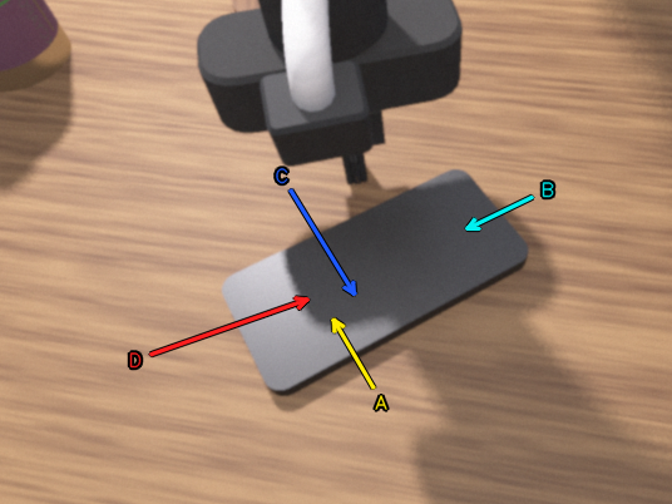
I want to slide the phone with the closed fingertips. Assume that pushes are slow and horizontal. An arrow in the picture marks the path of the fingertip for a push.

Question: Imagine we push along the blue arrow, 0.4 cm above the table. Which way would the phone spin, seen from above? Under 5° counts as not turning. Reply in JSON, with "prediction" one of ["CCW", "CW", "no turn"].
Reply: {"prediction": "CCW"}
